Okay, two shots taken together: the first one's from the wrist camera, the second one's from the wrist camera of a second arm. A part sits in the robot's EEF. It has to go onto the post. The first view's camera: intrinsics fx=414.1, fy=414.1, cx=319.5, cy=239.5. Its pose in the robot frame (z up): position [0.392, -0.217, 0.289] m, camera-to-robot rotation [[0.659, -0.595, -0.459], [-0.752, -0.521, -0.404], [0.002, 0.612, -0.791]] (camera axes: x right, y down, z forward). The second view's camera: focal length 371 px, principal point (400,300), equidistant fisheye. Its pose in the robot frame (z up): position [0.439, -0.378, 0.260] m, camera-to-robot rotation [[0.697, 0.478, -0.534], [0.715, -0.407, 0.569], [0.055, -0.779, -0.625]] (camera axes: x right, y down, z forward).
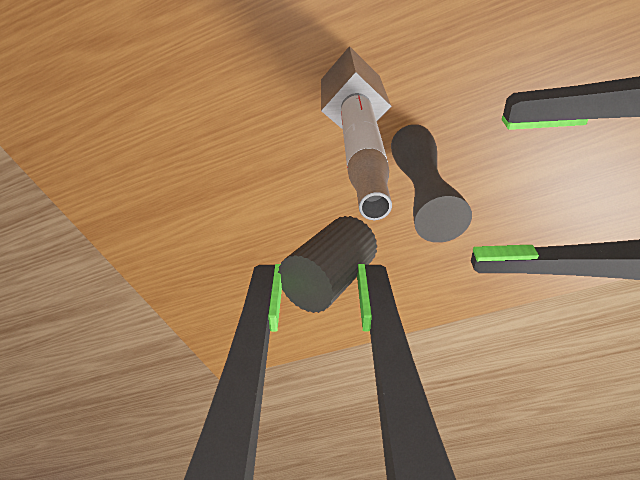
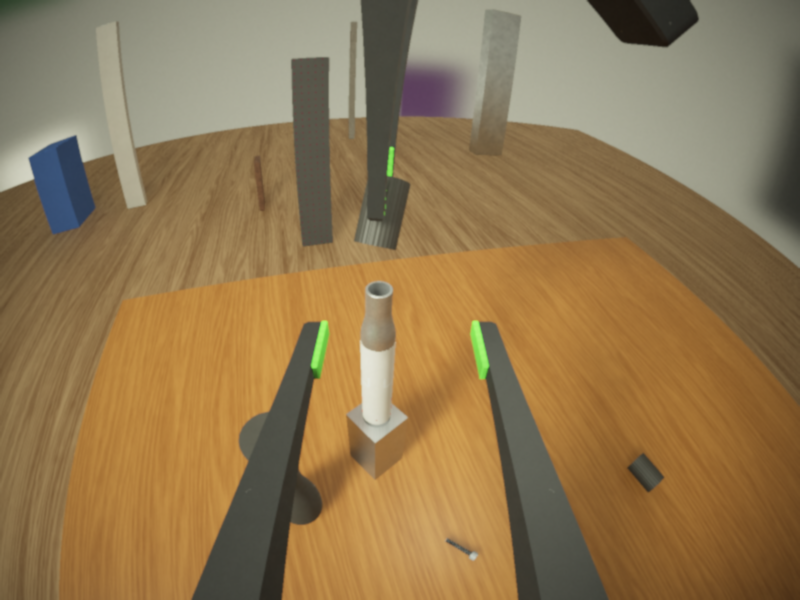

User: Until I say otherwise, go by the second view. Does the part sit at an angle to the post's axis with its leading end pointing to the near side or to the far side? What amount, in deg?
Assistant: Near side, 31 deg
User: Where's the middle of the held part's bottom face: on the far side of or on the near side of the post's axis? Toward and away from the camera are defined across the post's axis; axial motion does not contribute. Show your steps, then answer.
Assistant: The second view: leading end at (374,245), post at (379,288)
The first view: leading end at (351,241), post at (375,207)
Let g be the gap along the axis, d the offset away from the second view's camera, and s the offset to the right in the second view
s ≈ -2.4 mm
In the second view it looks 19.0 mm out along the axis: 0.8 g + 0.6 d + 0.01 s = 19.0
In the first view it looks -10.2 mm across the axis (right is positive): -0.99 d + 0.13 s = -10.2
Solving: g = 16.3 mm, d = 10.0 mm
So: Far side
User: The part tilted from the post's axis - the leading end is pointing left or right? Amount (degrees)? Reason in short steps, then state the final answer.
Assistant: Leading end at (374,245)
30 mm back along its center line: (389,180)
If it were straight, that would be at (376,182)
The difference has a component of 13.4 px right
At about 2.37 px/mm, that's 13.4 / 2.37 = 5.7 mm
Its tail end leans asin(5.7 / 30) = 11° that way, so its leading end points left
So: Left, 11 deg
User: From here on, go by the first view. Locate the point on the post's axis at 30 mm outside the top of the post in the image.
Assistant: (385,259)
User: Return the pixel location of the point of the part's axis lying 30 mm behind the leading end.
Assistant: (304,284)
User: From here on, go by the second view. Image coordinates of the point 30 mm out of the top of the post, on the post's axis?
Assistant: (380,229)
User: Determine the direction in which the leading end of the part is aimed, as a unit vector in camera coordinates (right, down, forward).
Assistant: [-0.22, 0.97, 0.13]
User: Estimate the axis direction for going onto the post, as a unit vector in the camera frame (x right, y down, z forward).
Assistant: [-0.05, 0.78, 0.63]
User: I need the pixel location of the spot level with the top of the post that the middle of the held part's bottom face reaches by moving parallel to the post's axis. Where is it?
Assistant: (374,275)
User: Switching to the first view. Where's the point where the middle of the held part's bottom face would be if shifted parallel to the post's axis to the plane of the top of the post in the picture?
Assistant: (349,214)
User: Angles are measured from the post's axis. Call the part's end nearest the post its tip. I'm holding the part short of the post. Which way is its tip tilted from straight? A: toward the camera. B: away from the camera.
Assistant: B
